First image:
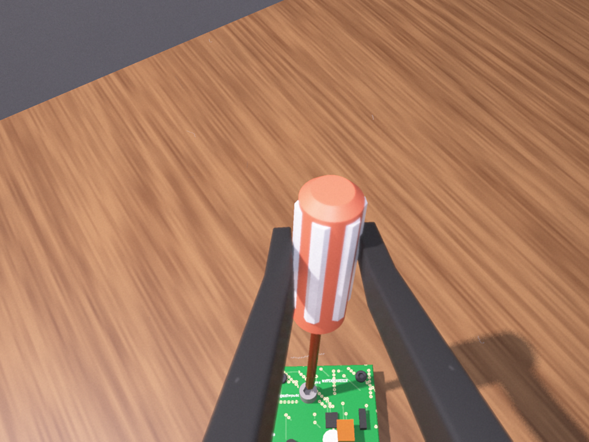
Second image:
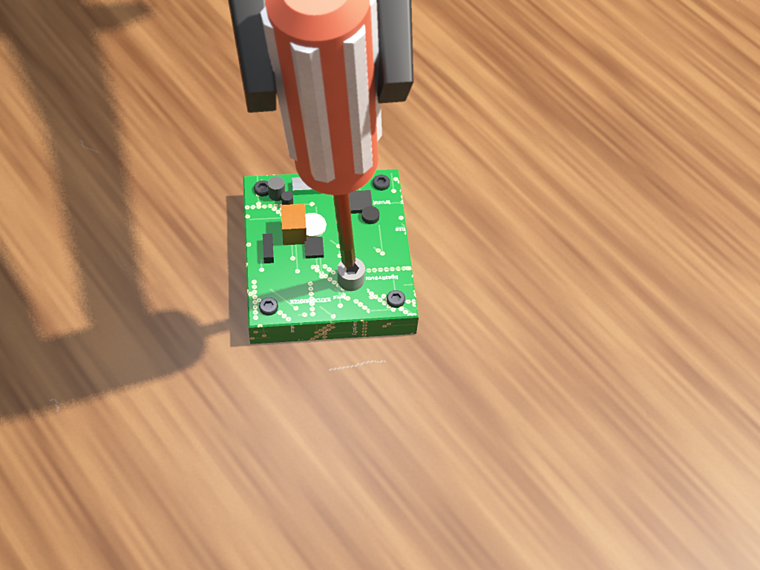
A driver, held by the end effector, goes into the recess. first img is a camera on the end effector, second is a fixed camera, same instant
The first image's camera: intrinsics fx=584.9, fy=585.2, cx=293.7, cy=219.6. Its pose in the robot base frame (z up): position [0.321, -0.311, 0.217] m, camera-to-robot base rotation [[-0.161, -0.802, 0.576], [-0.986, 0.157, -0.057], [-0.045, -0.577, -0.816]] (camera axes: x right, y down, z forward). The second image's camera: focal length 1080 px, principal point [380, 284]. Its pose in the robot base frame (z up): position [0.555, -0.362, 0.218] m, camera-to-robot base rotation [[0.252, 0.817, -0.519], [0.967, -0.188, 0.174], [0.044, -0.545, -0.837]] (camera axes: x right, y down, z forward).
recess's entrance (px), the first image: [308, 390]
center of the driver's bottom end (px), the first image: [309, 386]
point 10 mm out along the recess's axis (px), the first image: [307, 382]
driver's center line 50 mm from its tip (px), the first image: [318, 314]
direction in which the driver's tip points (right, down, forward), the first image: [-0.04, 0.69, 0.72]
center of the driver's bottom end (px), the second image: [348, 261]
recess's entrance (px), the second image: [351, 268]
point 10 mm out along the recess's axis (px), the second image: [352, 246]
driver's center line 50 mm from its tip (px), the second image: [337, 163]
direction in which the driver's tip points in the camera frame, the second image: [0.02, 0.41, 0.91]
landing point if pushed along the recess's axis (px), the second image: [348, 270]
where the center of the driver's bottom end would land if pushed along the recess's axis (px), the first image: [310, 389]
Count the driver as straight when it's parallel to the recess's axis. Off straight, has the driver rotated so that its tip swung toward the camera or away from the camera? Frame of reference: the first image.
Toward the camera
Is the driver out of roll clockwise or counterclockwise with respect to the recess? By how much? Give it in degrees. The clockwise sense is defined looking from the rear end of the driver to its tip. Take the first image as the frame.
counterclockwise, 2.2°
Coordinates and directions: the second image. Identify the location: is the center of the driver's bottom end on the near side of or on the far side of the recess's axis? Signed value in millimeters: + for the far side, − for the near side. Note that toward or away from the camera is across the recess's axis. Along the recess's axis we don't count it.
-0.6
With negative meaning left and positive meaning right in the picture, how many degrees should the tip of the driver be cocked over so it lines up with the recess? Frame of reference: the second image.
-3.8°
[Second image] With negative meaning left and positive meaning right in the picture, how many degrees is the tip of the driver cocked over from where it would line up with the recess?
3.8°
